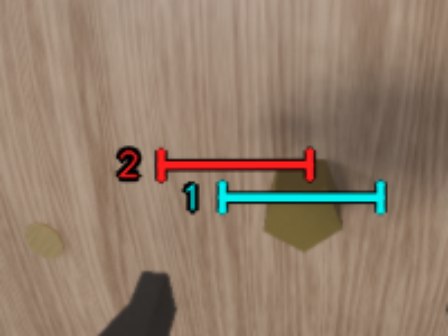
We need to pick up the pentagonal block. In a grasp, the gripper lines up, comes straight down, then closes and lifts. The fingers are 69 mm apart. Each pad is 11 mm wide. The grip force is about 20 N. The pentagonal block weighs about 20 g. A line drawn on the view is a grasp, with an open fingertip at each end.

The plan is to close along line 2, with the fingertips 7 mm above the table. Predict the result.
A finger hits the pentagonal block on the way in.
